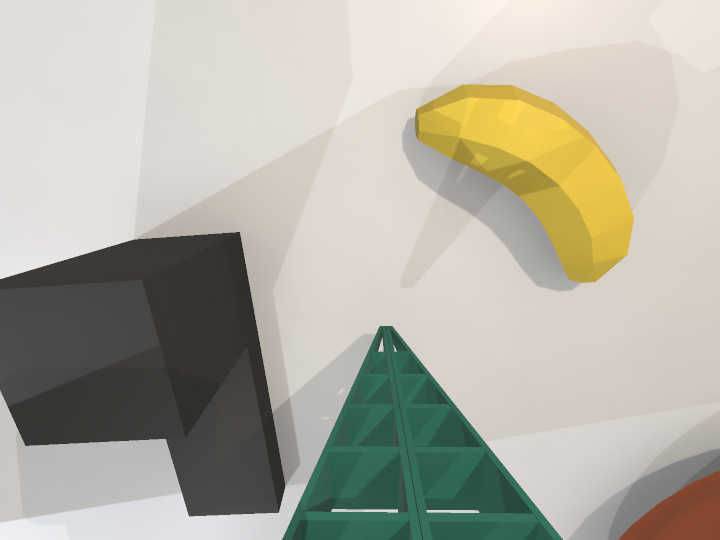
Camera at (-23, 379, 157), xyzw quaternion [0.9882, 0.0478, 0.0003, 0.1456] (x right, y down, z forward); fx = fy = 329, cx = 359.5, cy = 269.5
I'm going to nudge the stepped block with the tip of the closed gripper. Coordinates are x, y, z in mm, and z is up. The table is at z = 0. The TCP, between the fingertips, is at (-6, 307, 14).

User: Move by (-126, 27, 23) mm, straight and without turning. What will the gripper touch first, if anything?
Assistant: The stepped block

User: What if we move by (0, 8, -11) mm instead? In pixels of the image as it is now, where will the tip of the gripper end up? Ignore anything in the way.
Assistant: (386, 305)

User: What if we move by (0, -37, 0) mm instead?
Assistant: (377, 394)

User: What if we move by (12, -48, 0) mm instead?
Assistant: (398, 415)

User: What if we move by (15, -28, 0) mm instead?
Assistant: (409, 383)
